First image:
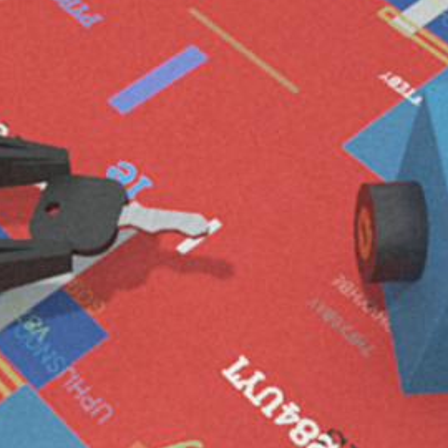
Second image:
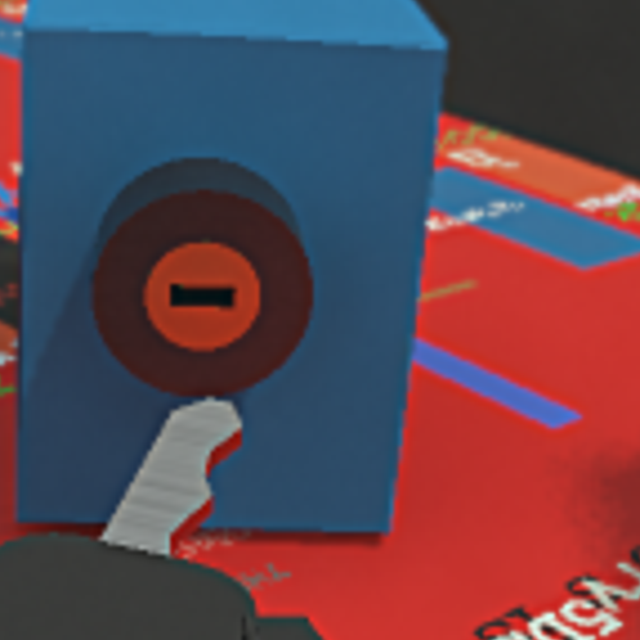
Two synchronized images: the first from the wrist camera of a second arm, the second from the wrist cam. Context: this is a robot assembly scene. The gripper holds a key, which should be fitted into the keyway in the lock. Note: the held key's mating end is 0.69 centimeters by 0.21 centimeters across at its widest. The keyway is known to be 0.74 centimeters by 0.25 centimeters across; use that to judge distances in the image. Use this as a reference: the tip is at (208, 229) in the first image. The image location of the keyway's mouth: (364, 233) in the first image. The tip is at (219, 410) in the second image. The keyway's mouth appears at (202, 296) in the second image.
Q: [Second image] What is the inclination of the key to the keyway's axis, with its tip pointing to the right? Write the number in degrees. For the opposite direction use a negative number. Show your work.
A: Tip at (219, 410)
30 mm back along its center line: (108, 620)
If it were straight, that would be at (236, 583)
The difference has a component of 133.0 px to the left
At about 13.2 px/mm, that's 133.0 / 13.2 = 10.1 mm
Its rear end leans asin(10.1 / 30) = 20° that way, so its tip points to the right
Final answer: 20
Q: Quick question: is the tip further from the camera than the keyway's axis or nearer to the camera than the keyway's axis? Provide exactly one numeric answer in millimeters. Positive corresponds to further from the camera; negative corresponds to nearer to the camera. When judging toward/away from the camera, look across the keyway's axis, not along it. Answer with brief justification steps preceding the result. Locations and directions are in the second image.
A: The second image: tip at (219, 410), keyway at (202, 296)
The first image: tip at (208, 229), keyway at (364, 233)
Let g be the gap along the axis, d the offset away from the second image's camera, and s the offset to the right in the second image
s ≈ 0.5 mm
In the second image it looks 10.4 mm out along the axis: 0.36 g + 0.93 d = 10.4
In the first image it looks 37.5 mm out along the axis: 0.97 g + 0.16 d - 0.16 s = 37.5
Solving: g = 39.4 mm, d = -4.1 mm
Final answer: -4.1
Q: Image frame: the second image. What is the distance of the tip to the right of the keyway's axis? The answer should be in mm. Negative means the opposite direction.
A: 0.5
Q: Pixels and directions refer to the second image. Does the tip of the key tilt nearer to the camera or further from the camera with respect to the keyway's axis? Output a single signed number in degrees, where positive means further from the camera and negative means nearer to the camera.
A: -7
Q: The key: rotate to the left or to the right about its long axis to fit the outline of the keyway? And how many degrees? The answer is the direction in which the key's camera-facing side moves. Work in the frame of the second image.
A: 0°
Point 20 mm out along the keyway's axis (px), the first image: (284, 237)
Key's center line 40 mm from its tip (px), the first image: (58, 211)
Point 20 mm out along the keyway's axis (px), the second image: (209, 368)
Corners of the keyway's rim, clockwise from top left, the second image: (170, 284), (236, 287), (234, 308), (169, 305)
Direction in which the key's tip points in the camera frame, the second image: [0.32, -0.60, 0.74]
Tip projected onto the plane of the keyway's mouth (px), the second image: (203, 260)
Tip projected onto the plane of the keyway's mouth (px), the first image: (367, 222)
